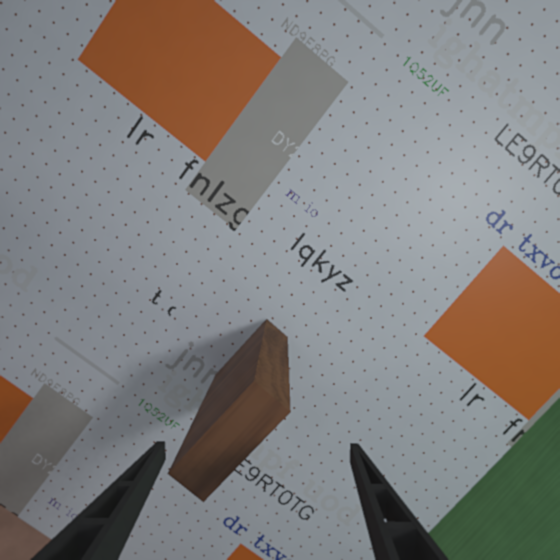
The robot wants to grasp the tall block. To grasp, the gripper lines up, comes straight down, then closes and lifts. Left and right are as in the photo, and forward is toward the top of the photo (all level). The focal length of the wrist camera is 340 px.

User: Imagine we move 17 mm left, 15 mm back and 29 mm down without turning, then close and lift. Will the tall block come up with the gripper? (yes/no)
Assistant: yes

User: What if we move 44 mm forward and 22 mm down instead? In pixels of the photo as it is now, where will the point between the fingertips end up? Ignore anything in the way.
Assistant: [260, 326]

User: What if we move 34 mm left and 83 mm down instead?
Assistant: [214, 367]

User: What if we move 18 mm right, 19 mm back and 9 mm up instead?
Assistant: [303, 514]

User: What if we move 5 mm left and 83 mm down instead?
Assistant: [260, 367]
